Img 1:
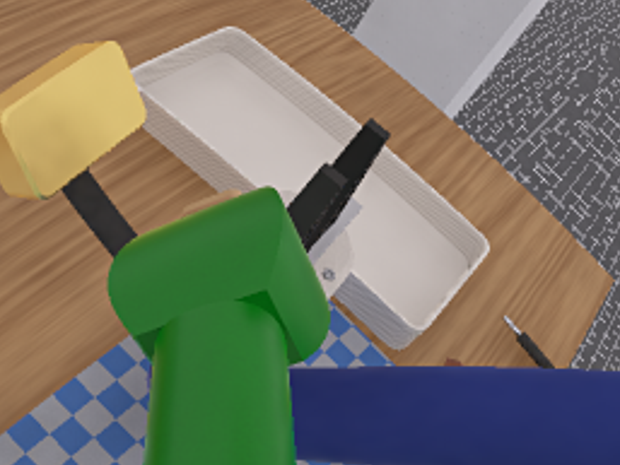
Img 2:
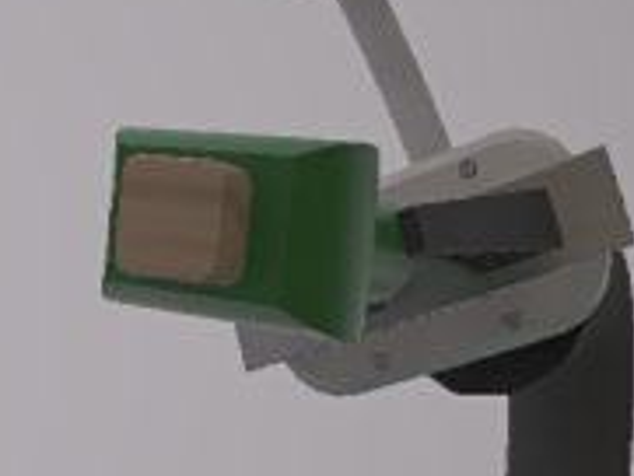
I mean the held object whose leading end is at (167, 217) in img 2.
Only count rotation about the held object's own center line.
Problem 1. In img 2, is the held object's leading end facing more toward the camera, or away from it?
toward

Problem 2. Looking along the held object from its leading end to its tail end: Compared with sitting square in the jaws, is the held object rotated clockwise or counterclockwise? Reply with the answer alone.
clockwise
